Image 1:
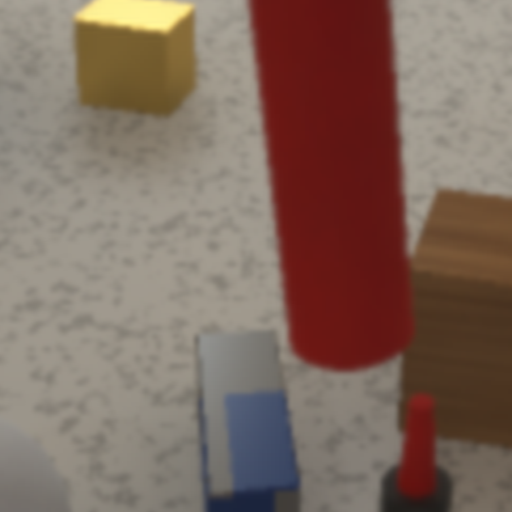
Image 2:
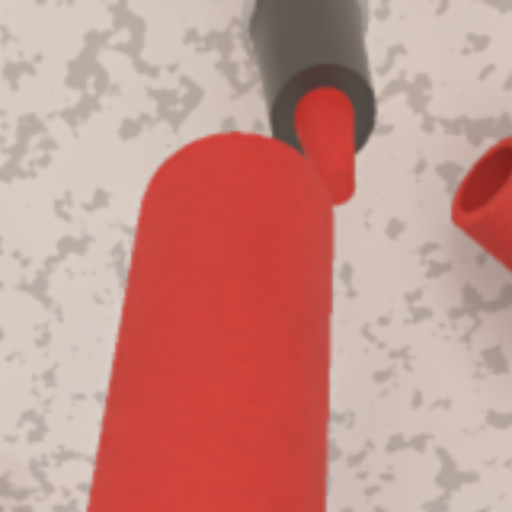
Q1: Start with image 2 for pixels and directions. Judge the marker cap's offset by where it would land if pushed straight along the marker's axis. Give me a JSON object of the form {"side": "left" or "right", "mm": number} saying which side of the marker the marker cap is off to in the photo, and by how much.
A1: {"side": "left", "mm": 7}
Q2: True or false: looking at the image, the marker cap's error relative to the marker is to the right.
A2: False
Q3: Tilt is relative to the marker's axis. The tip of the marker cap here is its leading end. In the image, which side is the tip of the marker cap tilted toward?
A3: Right
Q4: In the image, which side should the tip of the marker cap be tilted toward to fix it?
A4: Left
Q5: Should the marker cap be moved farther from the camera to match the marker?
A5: Yes
